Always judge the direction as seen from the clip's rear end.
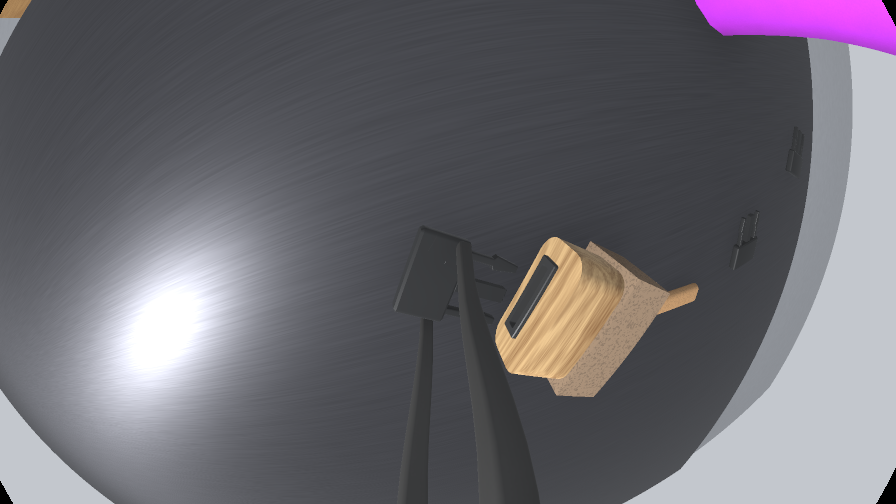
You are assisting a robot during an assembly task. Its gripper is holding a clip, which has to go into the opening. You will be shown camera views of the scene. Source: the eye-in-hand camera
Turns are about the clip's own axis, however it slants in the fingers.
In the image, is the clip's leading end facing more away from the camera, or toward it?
Away

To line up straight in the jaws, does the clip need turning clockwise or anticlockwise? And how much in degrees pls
27° clockwise
